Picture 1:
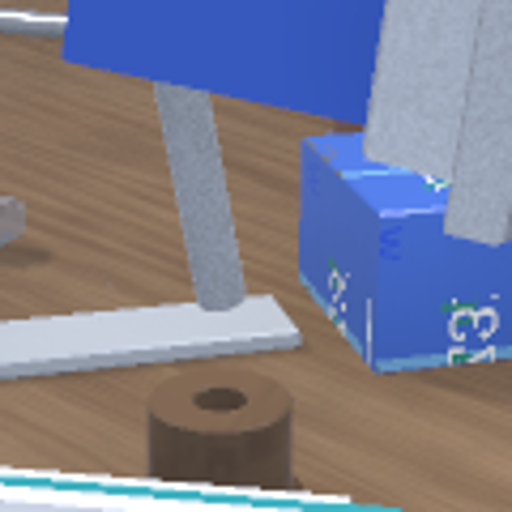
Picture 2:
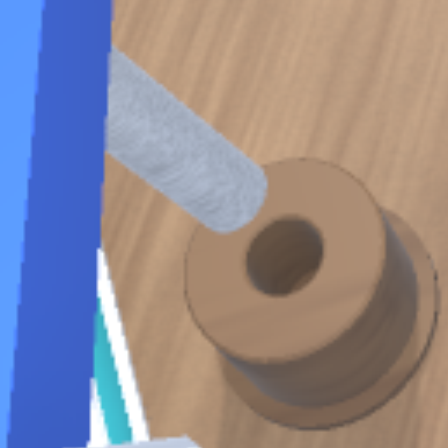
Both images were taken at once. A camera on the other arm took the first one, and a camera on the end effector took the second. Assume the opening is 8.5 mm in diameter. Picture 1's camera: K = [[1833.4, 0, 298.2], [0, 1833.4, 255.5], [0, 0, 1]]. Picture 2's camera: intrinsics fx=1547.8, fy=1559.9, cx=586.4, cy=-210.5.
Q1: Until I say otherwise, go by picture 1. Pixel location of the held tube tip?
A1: (221, 298)

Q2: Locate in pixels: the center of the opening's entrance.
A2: (220, 398)

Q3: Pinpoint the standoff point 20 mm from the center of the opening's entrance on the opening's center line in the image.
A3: (220, 275)

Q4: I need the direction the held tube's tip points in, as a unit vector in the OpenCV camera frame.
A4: [0.14, 0.85, 0.51]

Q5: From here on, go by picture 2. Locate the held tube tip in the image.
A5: (233, 196)

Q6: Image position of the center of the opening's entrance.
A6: (283, 255)

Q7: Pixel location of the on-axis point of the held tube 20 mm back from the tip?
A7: (116, 104)

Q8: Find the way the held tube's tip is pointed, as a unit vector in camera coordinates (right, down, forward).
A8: [0.36, 0.60, 0.72]

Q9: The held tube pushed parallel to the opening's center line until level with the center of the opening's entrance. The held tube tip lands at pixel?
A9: (282, 257)

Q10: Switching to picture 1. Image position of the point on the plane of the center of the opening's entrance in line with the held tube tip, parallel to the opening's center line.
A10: (221, 398)

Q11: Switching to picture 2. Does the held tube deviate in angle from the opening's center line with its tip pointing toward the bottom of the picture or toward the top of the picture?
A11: Down

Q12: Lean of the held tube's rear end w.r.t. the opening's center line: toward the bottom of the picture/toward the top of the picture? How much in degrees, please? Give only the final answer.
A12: Up, 2°

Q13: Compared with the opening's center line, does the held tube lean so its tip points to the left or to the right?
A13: Right

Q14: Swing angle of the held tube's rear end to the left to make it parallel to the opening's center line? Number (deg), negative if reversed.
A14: -13

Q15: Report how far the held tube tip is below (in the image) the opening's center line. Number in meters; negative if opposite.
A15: 0.000
